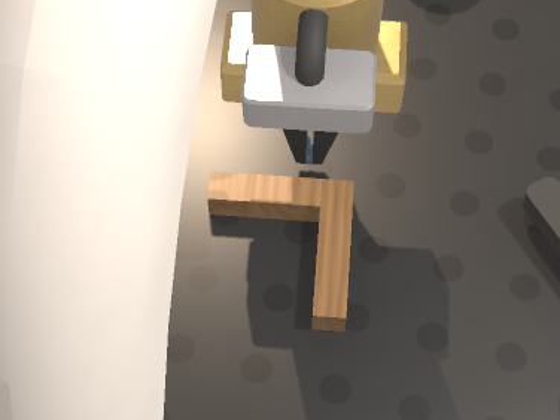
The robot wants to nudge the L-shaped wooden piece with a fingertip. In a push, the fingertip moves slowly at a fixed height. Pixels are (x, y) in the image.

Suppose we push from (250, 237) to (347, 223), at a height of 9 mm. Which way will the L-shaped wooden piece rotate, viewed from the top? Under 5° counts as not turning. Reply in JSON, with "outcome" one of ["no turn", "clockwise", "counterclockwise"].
{"outcome": "no turn"}
